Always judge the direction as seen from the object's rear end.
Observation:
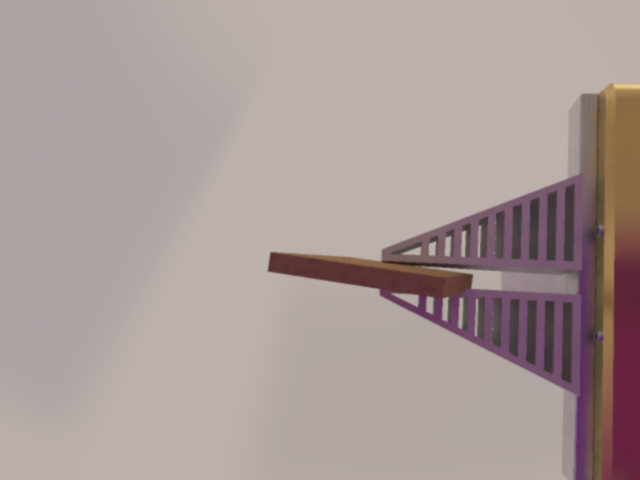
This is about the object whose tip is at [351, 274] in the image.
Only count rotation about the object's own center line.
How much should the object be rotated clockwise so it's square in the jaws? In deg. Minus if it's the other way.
6
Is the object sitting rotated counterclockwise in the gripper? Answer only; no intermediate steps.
Yes
